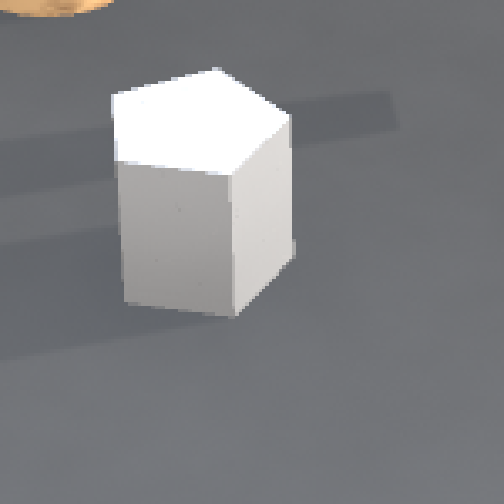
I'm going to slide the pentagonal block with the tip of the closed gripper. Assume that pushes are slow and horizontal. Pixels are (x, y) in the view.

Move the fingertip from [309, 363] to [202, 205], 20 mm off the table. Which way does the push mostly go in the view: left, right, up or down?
up

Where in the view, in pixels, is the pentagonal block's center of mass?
[196, 193]

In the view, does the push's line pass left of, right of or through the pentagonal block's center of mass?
Through it

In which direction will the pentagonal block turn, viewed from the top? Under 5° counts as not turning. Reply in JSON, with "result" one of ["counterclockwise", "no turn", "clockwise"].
{"result": "no turn"}
